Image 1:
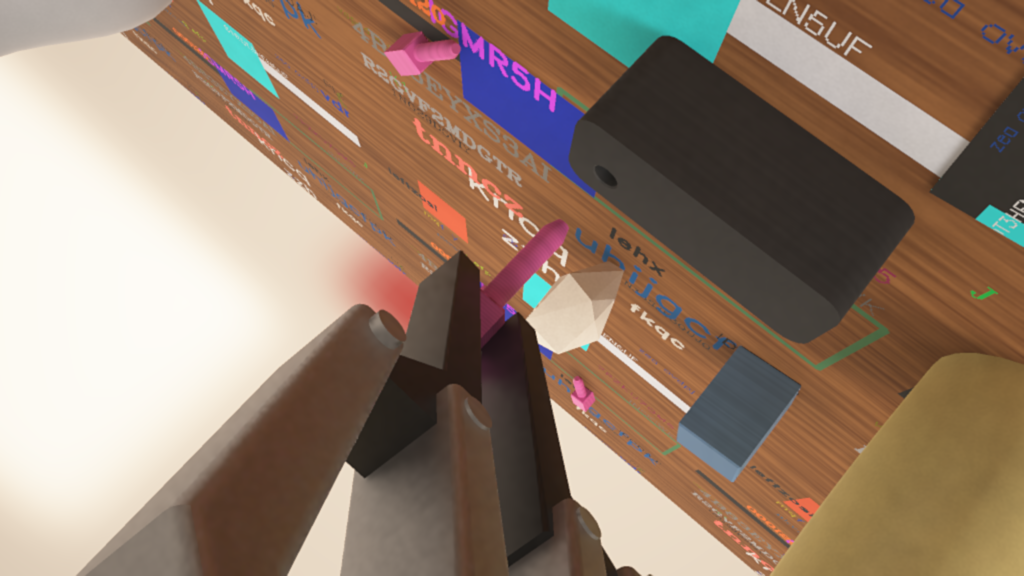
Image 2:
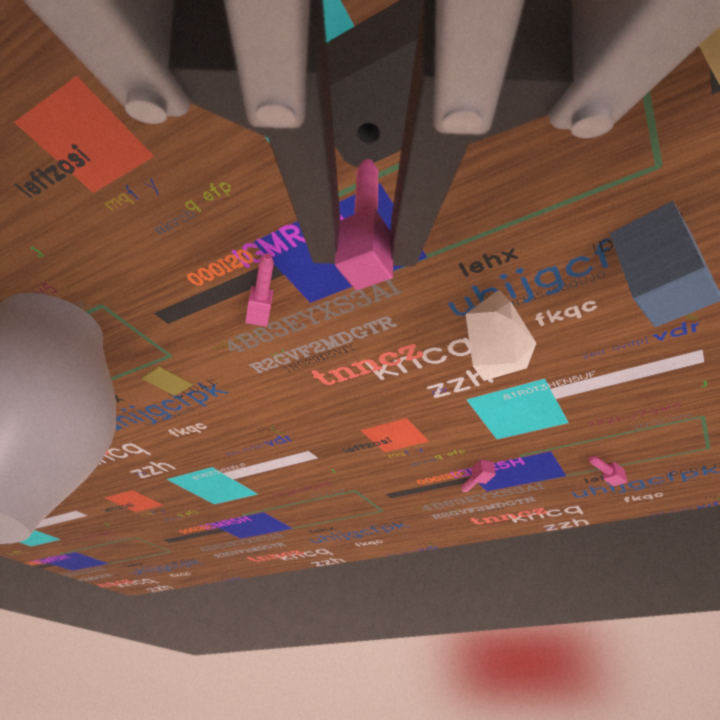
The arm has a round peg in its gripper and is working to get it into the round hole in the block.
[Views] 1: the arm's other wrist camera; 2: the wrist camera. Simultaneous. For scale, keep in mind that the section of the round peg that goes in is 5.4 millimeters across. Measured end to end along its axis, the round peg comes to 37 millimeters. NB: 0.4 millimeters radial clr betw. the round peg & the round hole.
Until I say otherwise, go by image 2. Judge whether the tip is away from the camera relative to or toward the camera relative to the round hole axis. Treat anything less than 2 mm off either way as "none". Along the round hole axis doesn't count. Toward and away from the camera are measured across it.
none
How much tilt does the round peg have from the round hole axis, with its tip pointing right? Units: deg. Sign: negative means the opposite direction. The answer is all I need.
0.1
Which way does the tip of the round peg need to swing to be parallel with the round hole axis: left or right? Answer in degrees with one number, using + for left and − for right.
0.1
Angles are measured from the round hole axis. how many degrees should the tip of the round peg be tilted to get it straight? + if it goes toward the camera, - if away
-2.1°
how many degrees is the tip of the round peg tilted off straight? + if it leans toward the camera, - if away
+2.1°
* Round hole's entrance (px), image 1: [605, 177]
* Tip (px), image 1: [563, 224]
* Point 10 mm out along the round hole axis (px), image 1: [575, 209]
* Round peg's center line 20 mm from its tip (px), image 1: [498, 292]
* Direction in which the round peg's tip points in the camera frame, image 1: [0.67, -0.71, 0.22]
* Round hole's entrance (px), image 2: [368, 134]
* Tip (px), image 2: [367, 164]
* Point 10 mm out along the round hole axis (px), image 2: [367, 155]
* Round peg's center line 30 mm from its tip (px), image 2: [364, 249]
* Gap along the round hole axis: 1.44 cm
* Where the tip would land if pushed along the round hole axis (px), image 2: [368, 132]
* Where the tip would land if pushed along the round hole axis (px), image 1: [606, 177]
